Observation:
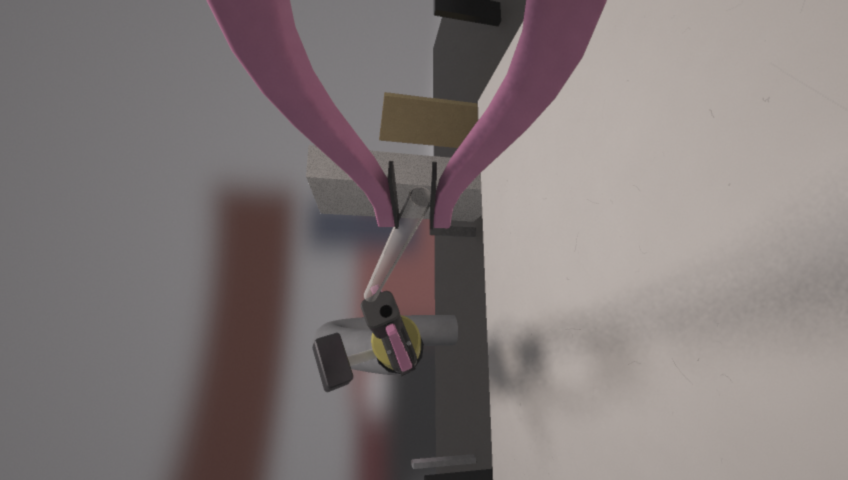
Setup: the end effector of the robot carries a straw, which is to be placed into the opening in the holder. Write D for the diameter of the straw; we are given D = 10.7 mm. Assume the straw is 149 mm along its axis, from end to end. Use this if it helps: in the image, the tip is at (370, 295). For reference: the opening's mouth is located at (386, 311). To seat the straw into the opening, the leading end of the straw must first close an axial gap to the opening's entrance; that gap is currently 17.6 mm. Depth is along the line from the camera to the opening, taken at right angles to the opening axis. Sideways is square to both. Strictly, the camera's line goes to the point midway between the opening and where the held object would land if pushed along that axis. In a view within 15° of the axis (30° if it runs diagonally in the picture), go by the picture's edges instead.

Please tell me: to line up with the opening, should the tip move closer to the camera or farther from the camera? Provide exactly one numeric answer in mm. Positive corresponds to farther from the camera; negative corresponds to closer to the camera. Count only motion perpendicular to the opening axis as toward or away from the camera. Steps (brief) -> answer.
Tip at (370, 295), opening at (386, 311)
Gap along the axis ≈ 17.6 mm
Pushed straight in, it lands at (373, 301)
Its miss has a component of 14.5 px farther from the camera
Scale that way ≈ 1.13 px/mm
Offset = 14.5 / 1.13 = 12.8 mm
=> -12.8
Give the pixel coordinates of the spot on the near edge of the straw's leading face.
(372, 301)
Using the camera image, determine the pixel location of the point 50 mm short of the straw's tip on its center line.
(381, 274)
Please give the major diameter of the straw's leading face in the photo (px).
13 px
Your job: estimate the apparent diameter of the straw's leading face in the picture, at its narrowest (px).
13 px
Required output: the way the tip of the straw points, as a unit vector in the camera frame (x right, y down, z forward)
[-0.28, 0.43, 0.86]
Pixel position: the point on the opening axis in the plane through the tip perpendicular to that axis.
(384, 305)
